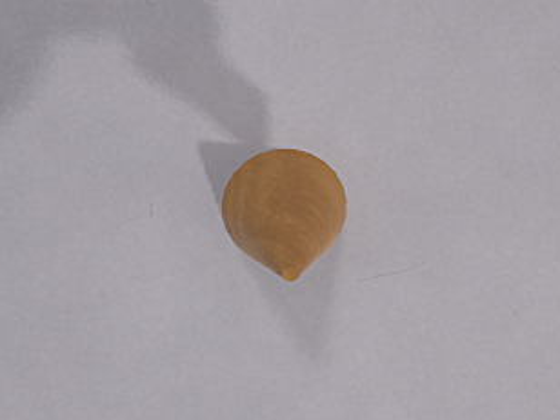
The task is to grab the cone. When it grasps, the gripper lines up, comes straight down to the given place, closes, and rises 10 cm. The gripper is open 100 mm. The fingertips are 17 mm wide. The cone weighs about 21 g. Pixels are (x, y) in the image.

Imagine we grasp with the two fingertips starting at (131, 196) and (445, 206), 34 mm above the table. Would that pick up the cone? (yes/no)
no
